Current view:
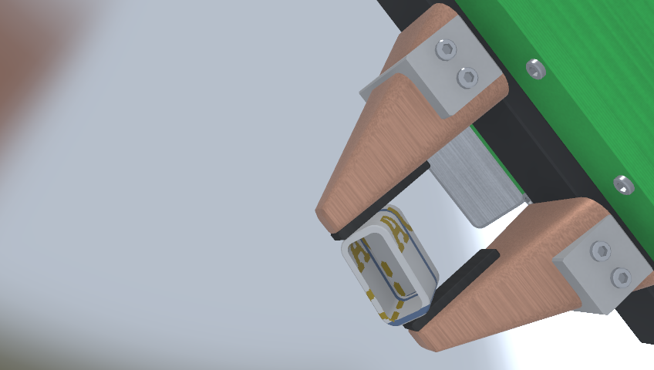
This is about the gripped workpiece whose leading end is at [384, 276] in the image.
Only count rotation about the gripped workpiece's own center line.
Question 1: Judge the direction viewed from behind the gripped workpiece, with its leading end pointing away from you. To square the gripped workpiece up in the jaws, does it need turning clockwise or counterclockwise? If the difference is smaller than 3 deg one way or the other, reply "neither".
Clockwise
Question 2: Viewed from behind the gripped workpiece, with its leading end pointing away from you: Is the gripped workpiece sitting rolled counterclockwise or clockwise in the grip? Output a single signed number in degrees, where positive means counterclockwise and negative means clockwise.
7
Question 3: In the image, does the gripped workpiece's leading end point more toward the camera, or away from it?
Toward
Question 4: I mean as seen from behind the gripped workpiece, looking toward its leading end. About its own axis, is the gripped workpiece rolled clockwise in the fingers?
No
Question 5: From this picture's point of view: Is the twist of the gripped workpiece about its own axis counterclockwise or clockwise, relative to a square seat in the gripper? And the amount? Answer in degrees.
Clockwise, 7 deg
